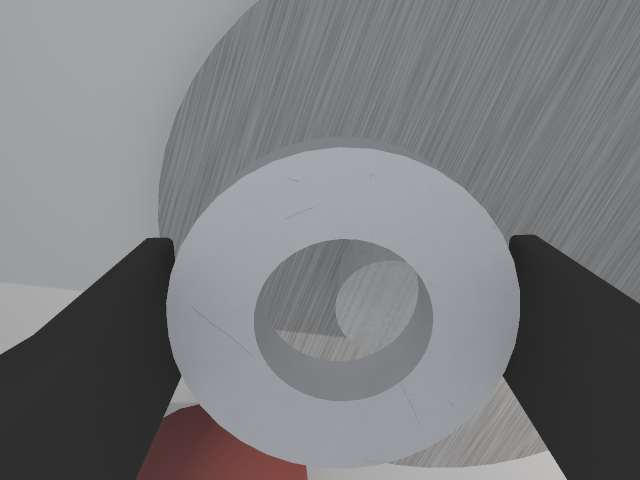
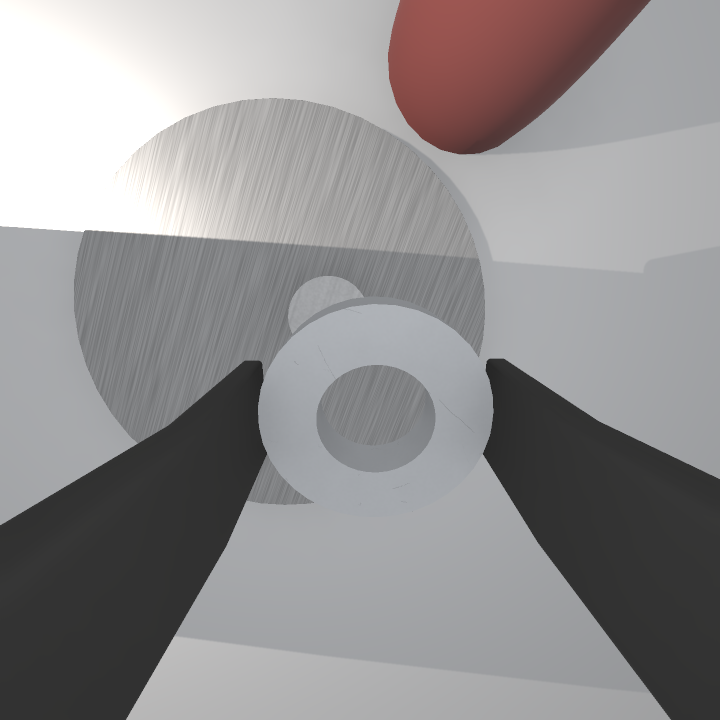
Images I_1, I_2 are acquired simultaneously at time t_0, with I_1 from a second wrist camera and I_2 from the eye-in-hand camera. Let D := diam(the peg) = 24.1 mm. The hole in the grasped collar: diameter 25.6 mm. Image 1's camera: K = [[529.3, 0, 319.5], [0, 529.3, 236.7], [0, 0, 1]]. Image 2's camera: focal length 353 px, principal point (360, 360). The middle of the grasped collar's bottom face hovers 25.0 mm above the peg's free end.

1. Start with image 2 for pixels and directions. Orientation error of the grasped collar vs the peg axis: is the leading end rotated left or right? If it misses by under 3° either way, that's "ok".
right

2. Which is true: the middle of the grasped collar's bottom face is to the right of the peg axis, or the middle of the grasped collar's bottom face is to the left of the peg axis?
right

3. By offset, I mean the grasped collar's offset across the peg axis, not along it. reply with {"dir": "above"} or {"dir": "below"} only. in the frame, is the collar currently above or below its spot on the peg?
{"dir": "below"}

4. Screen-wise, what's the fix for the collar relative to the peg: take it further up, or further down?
Take it further up on the screen.

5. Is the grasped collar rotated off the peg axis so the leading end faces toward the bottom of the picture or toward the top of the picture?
up

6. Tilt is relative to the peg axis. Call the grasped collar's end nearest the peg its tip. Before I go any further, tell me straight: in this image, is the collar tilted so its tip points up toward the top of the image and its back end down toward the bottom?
Yes
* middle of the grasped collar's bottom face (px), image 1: (339, 292)
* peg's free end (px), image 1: (390, 310)
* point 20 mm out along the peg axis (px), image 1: (393, 367)
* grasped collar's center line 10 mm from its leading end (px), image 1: (343, 319)
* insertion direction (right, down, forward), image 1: [0.09, -0.39, 0.91]
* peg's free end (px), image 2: (328, 317)
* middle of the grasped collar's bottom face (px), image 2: (373, 399)
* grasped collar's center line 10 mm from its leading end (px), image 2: (375, 418)
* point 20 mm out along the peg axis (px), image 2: (331, 324)
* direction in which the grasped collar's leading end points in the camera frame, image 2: [-0.01, -0.30, 0.95]
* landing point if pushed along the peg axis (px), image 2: (361, 374)
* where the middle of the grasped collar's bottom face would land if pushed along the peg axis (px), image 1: (346, 232)

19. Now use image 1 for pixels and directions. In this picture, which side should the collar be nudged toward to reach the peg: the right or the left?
It should be nudged toward the right.

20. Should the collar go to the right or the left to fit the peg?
It should go to the right.

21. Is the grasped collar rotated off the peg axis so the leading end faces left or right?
left
